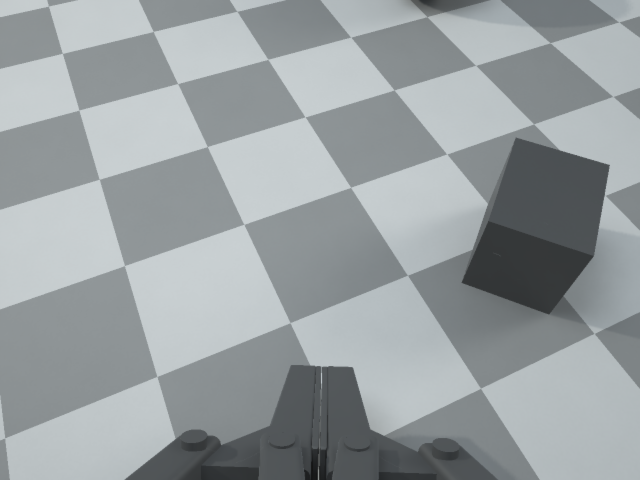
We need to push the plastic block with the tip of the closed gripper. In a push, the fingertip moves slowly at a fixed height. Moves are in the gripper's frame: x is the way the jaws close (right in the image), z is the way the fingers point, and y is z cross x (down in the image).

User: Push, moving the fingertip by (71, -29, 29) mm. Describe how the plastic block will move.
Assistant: It slides, and turns counterclockwise by about 30° (seen from above).
